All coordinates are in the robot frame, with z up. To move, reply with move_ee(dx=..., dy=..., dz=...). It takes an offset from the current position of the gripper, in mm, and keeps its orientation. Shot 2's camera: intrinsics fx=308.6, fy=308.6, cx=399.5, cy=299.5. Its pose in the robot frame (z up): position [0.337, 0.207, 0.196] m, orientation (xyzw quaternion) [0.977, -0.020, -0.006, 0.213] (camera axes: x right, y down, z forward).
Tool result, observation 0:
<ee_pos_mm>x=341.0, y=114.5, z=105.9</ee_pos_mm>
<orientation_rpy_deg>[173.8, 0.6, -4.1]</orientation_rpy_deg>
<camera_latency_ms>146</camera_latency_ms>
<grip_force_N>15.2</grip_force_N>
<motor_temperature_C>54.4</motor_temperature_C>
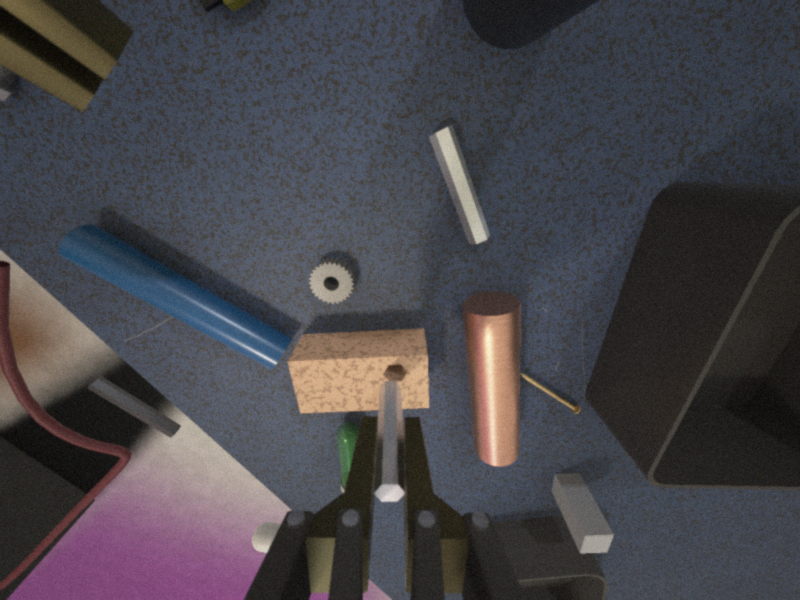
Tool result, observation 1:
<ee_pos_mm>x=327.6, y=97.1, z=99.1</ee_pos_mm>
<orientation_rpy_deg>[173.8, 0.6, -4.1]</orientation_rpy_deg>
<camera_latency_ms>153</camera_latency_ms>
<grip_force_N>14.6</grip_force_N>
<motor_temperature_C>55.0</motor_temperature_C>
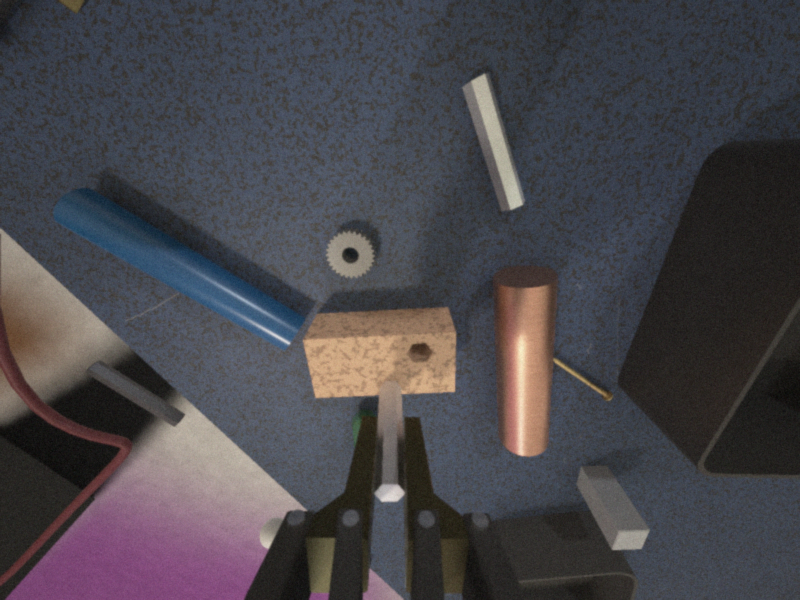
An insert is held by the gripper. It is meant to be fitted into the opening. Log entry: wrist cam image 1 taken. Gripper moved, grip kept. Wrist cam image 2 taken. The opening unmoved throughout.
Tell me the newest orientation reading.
[173.8, 0.6, -4.1]

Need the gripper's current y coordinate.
97.1

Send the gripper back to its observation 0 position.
move_ee(dx=13.4, dy=17.4, dz=6.8)
